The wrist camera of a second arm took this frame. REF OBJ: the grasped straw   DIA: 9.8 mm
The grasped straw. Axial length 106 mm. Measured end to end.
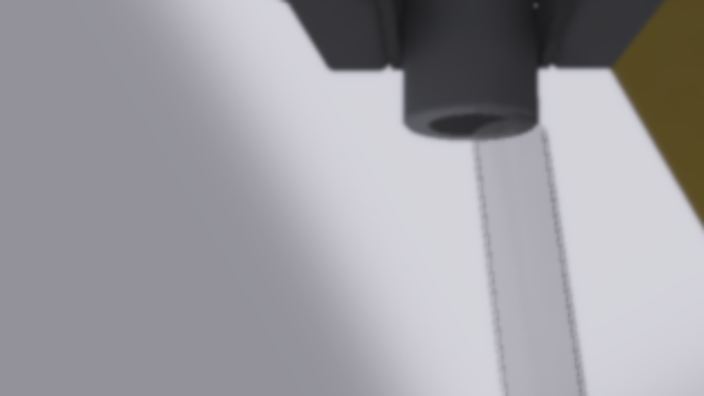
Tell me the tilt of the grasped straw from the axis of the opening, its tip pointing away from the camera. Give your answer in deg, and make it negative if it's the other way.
11
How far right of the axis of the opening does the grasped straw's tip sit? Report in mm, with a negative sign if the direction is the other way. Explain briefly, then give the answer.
Tip at [509, 136], opening at [471, 125]
Gap along the axis ≈ 1.5 mm
Pushed straight in, it lands at [509, 124]
Its miss has a component of 37.9 px right
Scale that way ≈ 7.78 px/mm
Offset = 37.9 / 7.78 = 4.9 mm
So: 4.9
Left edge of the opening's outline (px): [428, 126]
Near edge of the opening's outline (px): [470, 113]
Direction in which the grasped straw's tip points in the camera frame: [-0.09, -0.86, 0.50]
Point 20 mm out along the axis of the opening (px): [474, 281]
